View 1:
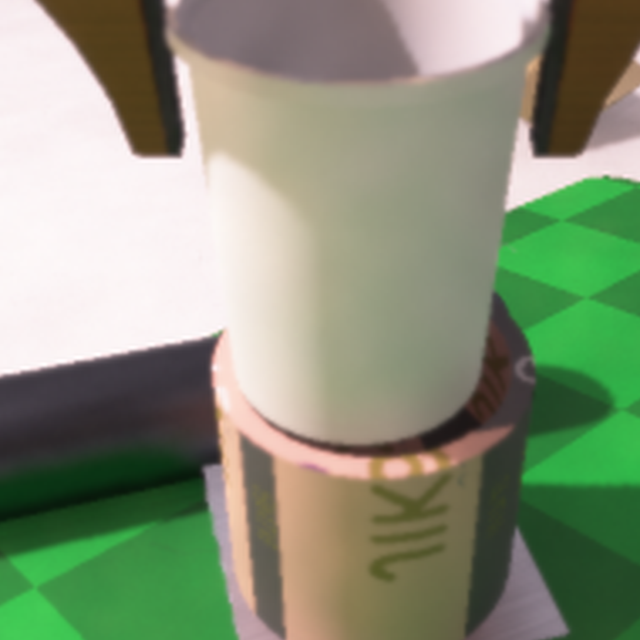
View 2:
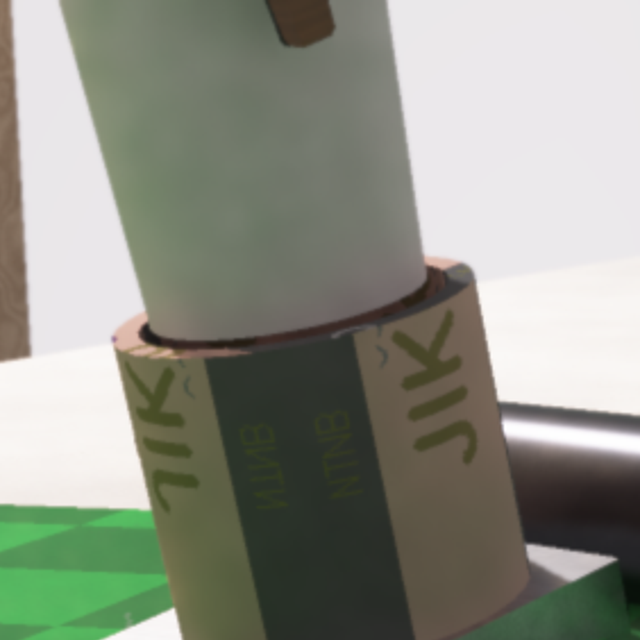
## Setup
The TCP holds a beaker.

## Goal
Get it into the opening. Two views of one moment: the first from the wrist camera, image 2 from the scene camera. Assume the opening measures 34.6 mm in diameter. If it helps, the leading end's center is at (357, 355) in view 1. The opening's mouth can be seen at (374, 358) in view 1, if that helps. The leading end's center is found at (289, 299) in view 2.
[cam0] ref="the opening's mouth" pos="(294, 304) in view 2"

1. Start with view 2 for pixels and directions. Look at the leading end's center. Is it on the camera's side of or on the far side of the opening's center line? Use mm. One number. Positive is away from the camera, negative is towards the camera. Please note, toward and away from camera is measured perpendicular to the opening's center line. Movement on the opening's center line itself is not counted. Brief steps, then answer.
View 2: leading end at (289, 299), opening at (294, 304)
View 1: leading end at (357, 355), opening at (374, 358)
Let g be the gap along the axis, d the offset away from view 2's camera, and s the offset to the right in view 2
s ≈ -0.5 mm
In view 2 it looks 0.6 mm out along the axis: 0.98 g + 0.21 d = 0.6
In view 1 it looks -2.1 mm across the axis (right is positive): -0.93 d + 0.36 s = -2.1
Solving: g = 0.2 mm, d = 2.1 mm
=> 2.1
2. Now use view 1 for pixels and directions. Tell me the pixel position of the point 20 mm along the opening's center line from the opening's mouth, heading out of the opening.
(375, 225)
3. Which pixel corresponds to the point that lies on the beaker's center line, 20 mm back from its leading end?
(357, 222)
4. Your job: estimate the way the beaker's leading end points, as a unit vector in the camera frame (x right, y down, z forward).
[0.00, 0.80, 0.59]
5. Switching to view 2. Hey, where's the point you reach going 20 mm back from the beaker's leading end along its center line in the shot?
(251, 122)
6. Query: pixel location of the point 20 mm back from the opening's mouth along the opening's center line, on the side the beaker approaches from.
(256, 126)
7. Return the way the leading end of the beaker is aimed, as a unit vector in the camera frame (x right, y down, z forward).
[0.14, 0.93, 0.33]
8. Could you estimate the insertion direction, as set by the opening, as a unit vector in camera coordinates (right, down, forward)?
[0.14, 0.93, 0.33]
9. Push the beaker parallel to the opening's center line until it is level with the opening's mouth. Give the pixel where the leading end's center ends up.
(289, 300)
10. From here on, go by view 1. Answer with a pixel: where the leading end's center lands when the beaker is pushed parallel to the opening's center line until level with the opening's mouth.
(357, 356)
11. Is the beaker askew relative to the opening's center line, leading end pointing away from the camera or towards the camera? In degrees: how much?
0 degrees
